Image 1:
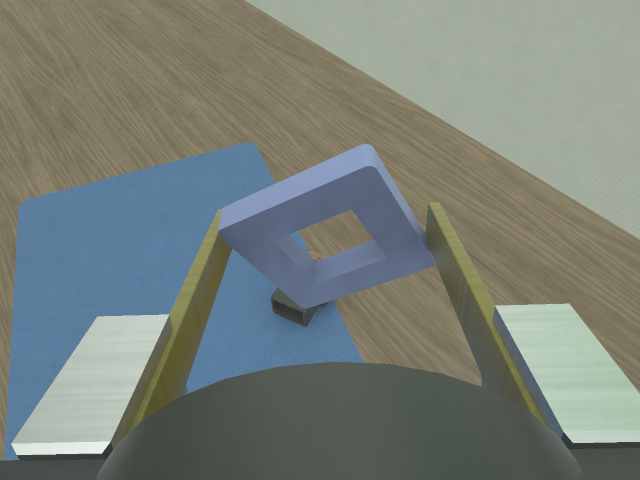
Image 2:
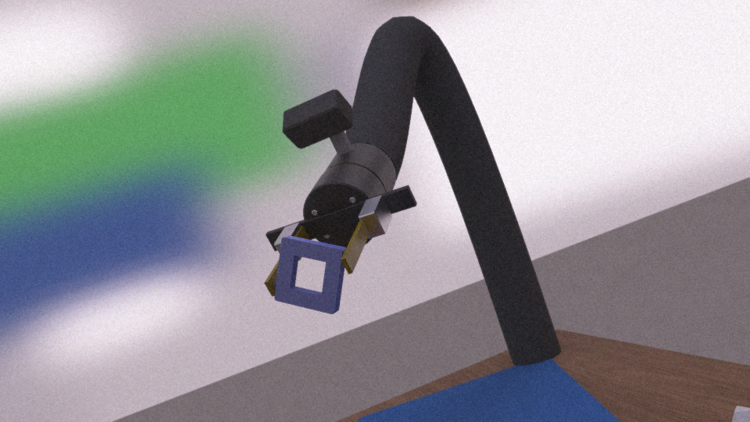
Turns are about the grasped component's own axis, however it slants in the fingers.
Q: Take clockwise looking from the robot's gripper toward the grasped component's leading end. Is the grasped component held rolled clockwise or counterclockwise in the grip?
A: Counterclockwise
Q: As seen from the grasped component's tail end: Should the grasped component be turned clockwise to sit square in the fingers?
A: Yes
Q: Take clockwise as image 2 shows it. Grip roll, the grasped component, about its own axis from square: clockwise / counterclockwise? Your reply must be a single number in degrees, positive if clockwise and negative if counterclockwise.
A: +27
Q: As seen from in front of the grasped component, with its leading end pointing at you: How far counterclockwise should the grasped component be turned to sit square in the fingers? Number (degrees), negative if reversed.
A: +27
